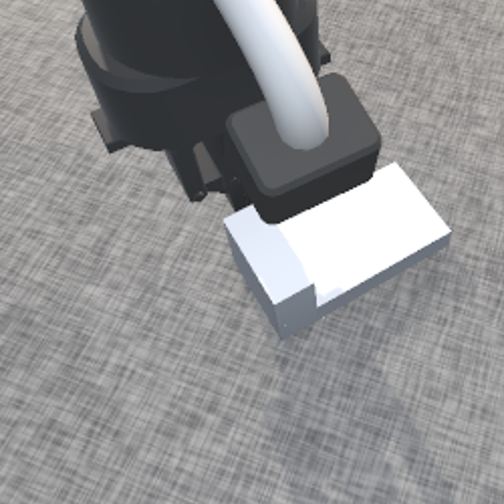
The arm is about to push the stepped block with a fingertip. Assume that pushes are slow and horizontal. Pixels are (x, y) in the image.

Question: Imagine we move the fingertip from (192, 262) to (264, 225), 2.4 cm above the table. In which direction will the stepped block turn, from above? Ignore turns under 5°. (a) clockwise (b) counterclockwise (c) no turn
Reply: a
